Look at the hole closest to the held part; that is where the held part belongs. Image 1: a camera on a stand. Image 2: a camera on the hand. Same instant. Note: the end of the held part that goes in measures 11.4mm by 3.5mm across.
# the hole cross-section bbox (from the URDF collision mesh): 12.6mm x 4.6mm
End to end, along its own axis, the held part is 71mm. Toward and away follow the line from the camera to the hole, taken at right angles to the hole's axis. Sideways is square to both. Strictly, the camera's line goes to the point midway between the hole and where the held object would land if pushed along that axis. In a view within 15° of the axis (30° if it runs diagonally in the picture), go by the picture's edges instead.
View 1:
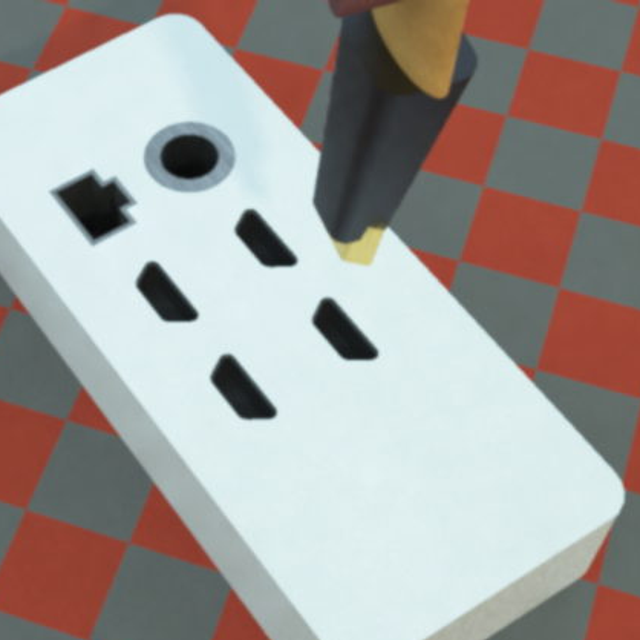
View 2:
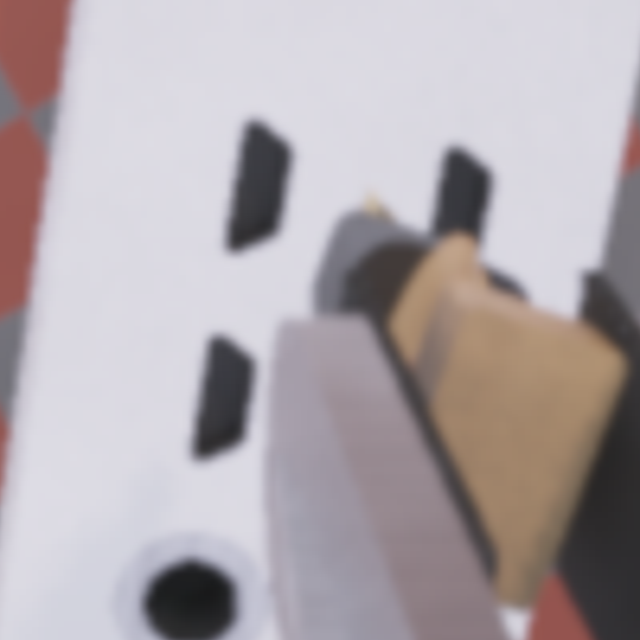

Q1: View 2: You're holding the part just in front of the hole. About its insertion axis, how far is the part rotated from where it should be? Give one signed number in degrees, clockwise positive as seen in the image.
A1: +11°
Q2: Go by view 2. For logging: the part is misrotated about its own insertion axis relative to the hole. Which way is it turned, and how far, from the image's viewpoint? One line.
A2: clockwise 11 degrees
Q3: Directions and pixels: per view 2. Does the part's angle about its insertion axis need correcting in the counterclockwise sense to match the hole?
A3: Yes.
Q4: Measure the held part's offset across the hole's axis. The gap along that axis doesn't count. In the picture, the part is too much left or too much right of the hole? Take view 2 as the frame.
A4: Too much right
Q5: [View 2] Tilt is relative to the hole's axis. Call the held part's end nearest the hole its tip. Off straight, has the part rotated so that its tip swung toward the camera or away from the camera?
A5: Away from the camera
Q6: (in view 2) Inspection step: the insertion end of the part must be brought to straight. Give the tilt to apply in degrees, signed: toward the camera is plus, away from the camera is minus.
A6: 7°
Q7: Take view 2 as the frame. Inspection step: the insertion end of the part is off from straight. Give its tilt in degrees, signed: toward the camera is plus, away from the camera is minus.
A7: -7°
